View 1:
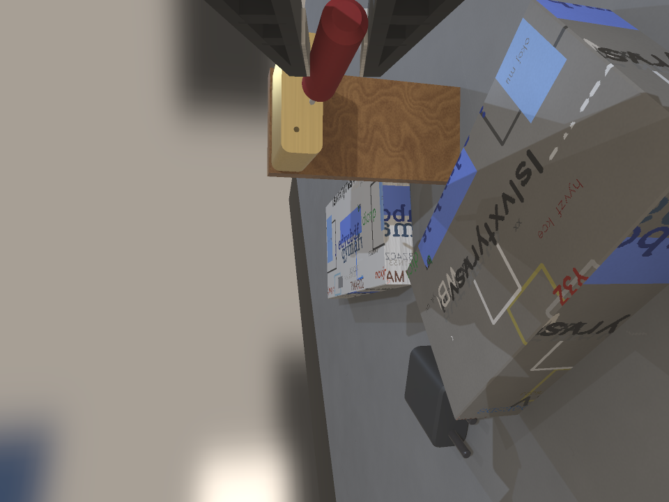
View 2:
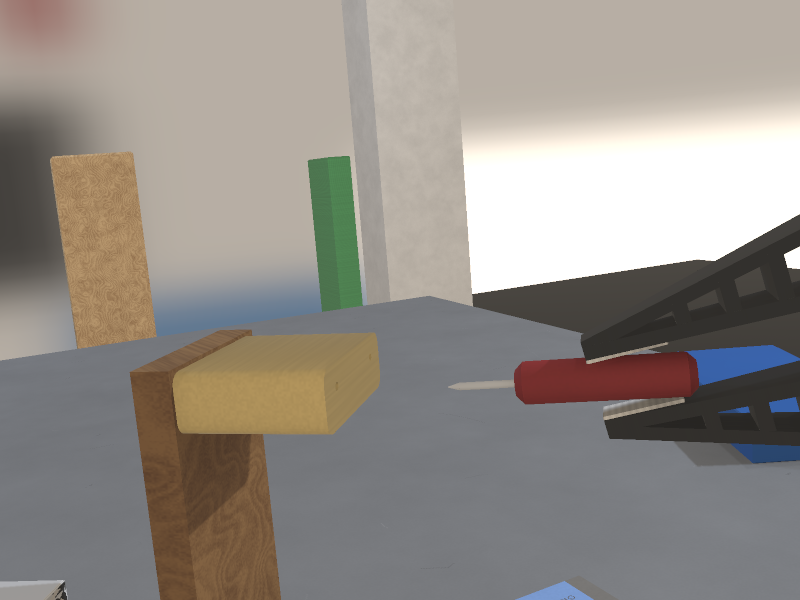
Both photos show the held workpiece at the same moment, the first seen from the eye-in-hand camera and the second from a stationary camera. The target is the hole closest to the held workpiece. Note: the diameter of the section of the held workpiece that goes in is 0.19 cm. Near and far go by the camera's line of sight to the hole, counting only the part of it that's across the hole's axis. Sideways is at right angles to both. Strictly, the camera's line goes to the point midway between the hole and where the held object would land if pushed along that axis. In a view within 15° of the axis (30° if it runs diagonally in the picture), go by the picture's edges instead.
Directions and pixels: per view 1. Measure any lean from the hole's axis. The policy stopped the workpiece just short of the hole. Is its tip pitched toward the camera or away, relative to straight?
Its tip is pitched away from the camera.
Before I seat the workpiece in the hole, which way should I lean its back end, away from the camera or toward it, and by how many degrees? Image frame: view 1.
Away from the camera, by 2 degrees.
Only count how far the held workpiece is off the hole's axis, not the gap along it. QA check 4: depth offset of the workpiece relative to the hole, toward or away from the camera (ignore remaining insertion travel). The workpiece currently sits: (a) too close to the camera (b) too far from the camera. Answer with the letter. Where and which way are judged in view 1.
b
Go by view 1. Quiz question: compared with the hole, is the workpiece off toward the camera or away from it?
Away from it
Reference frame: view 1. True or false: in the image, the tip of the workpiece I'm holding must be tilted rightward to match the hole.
False
